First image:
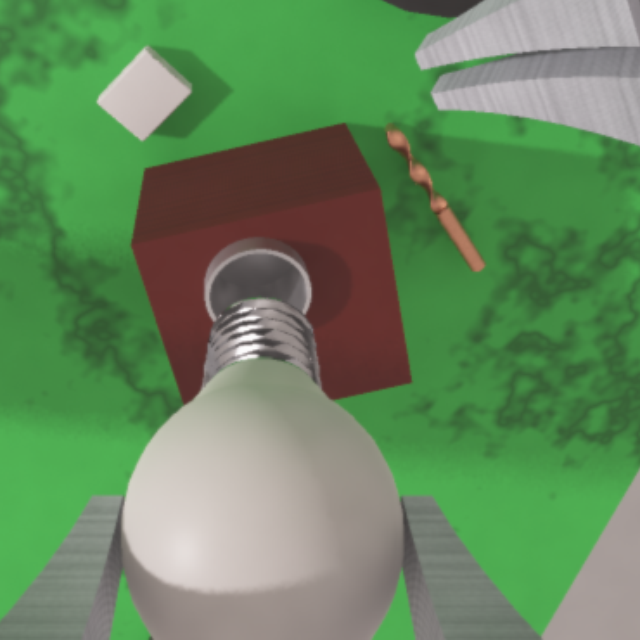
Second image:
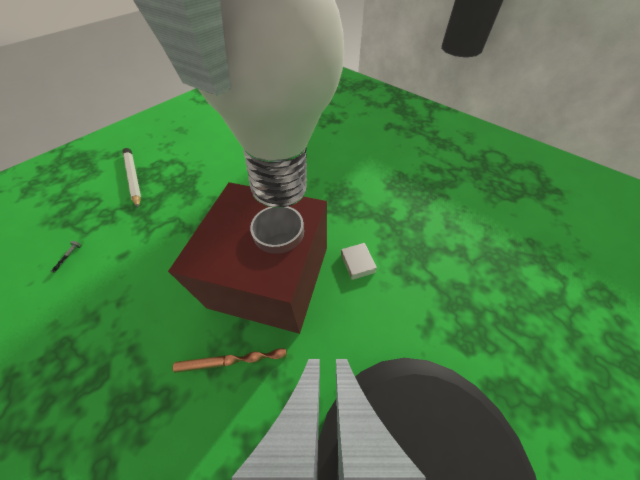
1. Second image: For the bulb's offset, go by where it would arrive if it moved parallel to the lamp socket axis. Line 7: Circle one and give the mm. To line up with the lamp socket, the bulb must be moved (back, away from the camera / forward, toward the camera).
Back, away from the camera, 2.9 mm

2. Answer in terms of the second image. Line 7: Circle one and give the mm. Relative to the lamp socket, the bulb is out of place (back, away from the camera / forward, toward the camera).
Forward, toward the camera, 2.9 mm

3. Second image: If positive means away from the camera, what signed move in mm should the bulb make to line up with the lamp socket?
+2.9 mm

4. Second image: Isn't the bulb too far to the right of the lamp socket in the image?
Yes

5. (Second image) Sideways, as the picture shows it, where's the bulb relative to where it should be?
Too far right

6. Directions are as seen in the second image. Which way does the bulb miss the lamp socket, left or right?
right

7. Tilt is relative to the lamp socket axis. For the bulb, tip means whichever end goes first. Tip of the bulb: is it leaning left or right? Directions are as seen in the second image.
Left.

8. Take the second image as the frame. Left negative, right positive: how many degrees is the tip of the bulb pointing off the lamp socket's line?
-5°

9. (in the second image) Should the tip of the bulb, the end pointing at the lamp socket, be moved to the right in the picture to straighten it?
Yes
